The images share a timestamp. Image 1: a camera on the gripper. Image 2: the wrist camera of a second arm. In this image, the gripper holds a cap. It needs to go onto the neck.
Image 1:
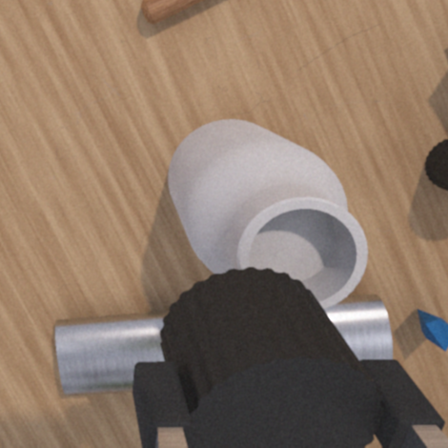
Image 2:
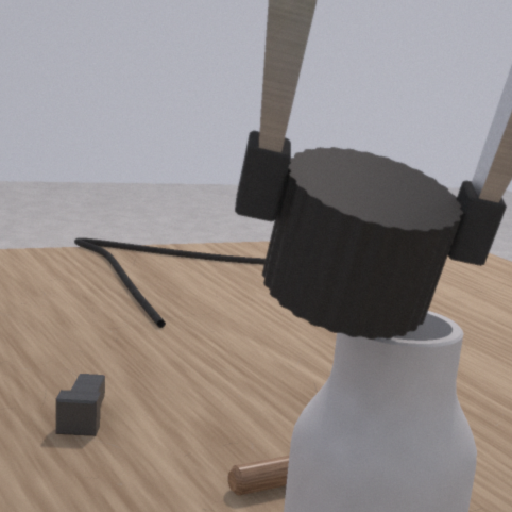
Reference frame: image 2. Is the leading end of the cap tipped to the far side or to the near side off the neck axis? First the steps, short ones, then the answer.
If it were straight, the cap would be seen about 74° from end-on
It's seen about 61° from end-on
Its tail end leans 74 - 61 = 13° to the near side, so its leading end points to the far side
So: far side
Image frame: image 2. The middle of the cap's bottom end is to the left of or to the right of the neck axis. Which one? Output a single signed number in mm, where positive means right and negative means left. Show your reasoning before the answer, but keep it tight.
Leading end at (345, 290), neck at (401, 322)
Gap along the axis ≈ 12.4 mm
Pushed straight on, it lands at (340, 338)
Its miss has a component of 58.5 px left
Scale that way ≈ 3.85 px/mm
Offset = 58.5 / 3.85 = 15.2 mm
So: -15.2
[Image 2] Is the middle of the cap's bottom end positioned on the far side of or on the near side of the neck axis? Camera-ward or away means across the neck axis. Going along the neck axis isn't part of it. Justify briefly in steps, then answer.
Image 2: leading end at (345, 290), neck at (401, 322)
Image 1: leading end at (239, 330), neck at (302, 257)
Let g be the gap along the axis, d the offset away from image 2's camera, and s the offset to the right in image 2
s ≈ -15.2 mm
In image 2 it looks 6.0 mm out along the axis: 0.95 g + 0.3 d + 0.01 s = 6.0
In image 1 it looks -24.4 mm across the axis (right is positive): 0.81 d + 0.59 s = -24.4
Solving: g = 12.5 mm, d = -19.1 mm
So: near side
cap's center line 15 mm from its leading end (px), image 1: (260, 377)
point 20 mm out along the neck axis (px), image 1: (332, 290)
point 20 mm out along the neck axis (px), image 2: (411, 250)
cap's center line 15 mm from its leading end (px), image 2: (361, 236)
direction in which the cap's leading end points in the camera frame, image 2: [-0.28, 0.83, 0.49]
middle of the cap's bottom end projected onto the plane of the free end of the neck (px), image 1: (228, 308)
